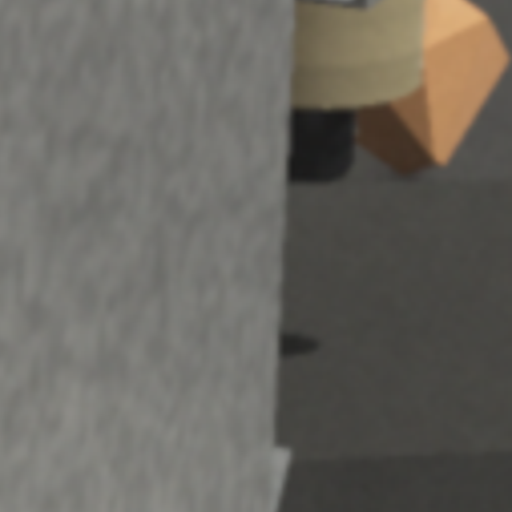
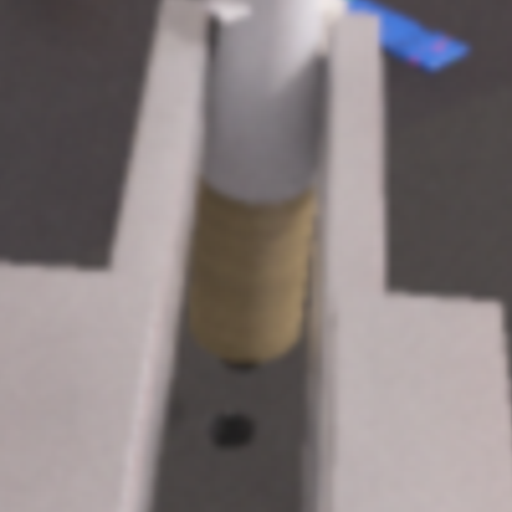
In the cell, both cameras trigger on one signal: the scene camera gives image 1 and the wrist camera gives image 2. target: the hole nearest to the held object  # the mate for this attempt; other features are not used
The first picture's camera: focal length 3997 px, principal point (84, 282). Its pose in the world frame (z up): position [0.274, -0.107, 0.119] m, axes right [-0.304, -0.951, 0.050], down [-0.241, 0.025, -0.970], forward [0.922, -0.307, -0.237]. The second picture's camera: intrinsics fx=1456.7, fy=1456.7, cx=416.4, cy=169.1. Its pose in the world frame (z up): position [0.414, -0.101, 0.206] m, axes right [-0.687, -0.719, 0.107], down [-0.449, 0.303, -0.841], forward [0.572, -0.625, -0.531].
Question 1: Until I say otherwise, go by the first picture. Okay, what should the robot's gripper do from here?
Tilt the held object's rear end 6.4° further from the camera, pivoting on its tip. Shift the held object 2 mm to the left and 2 mm nearer to the camera. Then push it straight in.
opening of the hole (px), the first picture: (263, 341)
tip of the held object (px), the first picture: (302, 170)
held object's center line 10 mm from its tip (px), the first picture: (309, 43)
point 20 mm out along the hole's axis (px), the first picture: (279, 83)
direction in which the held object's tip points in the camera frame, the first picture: [-0.03, 0.94, 0.34]
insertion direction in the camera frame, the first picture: [-0.05, 0.97, 0.24]
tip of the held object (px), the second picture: (241, 355)
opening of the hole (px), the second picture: (229, 429)
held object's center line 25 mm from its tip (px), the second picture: (252, 237)
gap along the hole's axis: 13 mm
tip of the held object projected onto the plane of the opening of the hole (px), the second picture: (238, 417)
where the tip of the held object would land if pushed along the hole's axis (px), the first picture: (292, 335)
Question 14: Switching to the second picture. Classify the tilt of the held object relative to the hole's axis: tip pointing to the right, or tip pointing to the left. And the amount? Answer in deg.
left, 1.2°
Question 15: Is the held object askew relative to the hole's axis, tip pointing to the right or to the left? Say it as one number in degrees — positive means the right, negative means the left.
-1.2
